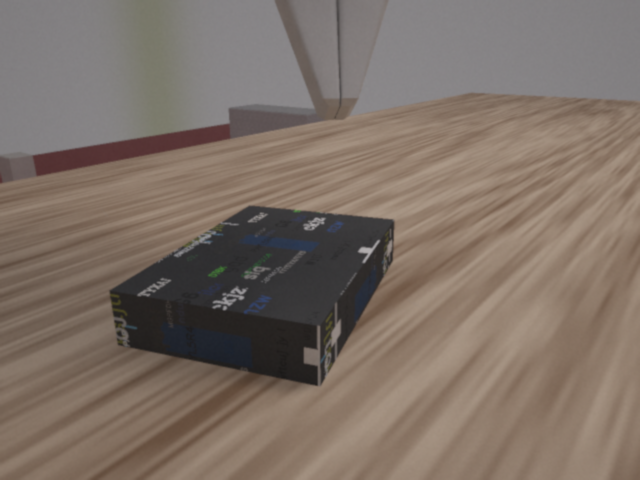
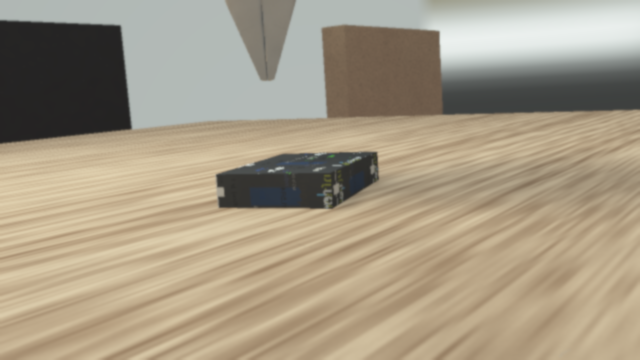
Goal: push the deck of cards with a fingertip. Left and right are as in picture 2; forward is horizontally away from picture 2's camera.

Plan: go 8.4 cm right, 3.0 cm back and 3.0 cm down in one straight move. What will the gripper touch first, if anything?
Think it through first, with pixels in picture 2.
Path of the gripper's tip: (267, 76) to (429, 124)
Height above the table: 6.2 cm to 3.2 cm
Nothing is in the way.
Answer: Nothing
